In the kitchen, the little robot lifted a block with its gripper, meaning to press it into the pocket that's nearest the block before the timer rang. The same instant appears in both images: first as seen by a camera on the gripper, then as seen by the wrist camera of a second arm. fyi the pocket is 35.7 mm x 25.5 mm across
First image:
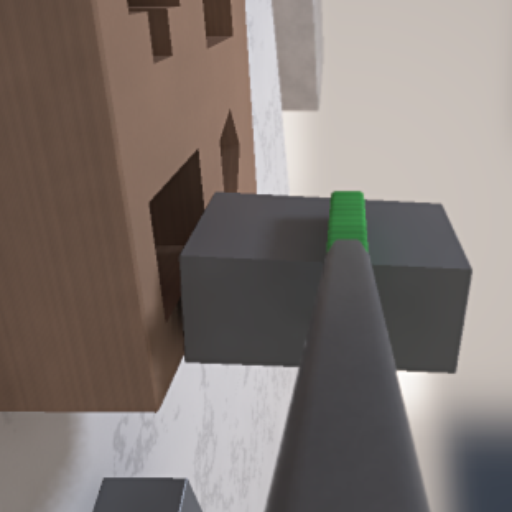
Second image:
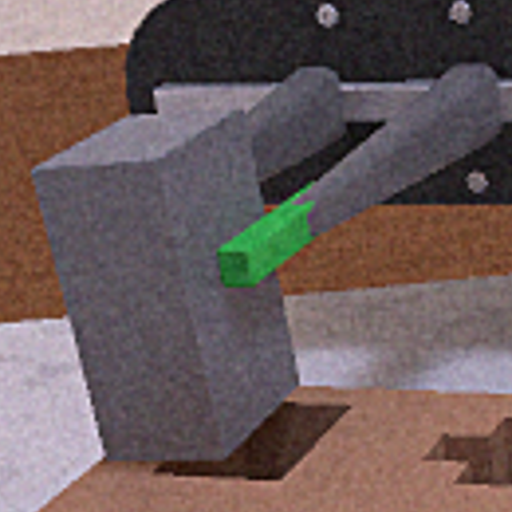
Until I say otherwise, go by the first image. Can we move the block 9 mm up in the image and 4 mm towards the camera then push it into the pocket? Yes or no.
No. Tilt the block's back end 2° up in the image and 3° towards the camera, pivoting on its tip. Then make that move, and guide it straight in.

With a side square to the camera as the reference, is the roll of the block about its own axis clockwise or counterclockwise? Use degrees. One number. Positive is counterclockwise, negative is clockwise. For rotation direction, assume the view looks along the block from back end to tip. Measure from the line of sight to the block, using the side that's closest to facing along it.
28
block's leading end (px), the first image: (200, 269)
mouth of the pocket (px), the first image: (183, 227)
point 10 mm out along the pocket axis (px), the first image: (229, 227)
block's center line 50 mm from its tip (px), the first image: (424, 280)
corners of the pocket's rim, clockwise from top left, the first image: (198, 147), (208, 245), (165, 324), (148, 202)
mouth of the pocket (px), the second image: (256, 438)
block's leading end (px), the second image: (206, 422)
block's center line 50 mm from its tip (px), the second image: (147, 167)
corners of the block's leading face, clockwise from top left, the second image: (106, 462), (190, 387), (300, 384), (224, 460)
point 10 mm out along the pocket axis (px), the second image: (249, 389)
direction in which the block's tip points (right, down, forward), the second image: [0.14, 0.92, 0.38]
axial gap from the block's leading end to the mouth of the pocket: 3 mm
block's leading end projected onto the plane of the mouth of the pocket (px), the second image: (208, 435)
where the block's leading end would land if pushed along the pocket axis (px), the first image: (188, 269)
